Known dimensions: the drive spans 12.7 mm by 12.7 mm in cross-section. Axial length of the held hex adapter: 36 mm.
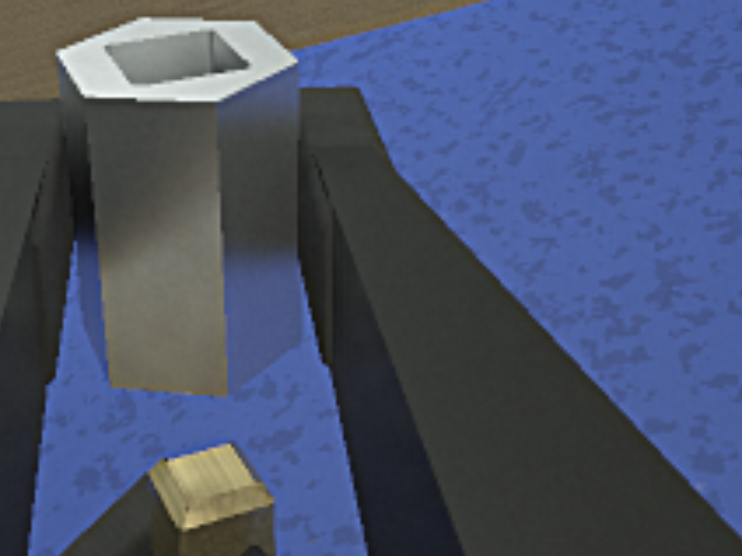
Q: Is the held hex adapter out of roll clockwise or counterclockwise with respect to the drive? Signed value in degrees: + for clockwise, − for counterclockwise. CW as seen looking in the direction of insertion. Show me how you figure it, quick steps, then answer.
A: Across its leading end, its midline runs from (96, 357) to (281, 313)
Matched to the drive, that would run from (96, 358) to (280, 311)
So it's rolled about 2° clockwise
Answer: 2
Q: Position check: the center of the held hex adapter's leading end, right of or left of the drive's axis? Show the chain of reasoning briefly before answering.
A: Leading end at (191, 334), drive at (209, 472)
Gap along the axis ≈ 19.3 mm
Pushed straight on, it lands at (197, 469)
Its miss has a component of 12.4 px left
Scale that way ≈ 8.04 px/mm
Offset = 12.4 / 8.04 = 1.5 mm
Answer: Left
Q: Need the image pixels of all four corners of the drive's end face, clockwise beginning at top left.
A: (156, 459), (233, 438), (265, 485), (184, 509)
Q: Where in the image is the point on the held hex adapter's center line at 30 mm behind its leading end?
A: (178, 105)
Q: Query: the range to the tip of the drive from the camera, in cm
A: 15.9 cm
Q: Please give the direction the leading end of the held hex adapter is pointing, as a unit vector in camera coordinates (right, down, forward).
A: [0.02, 0.92, 0.39]
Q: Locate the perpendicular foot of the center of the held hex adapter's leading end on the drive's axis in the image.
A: (204, 337)
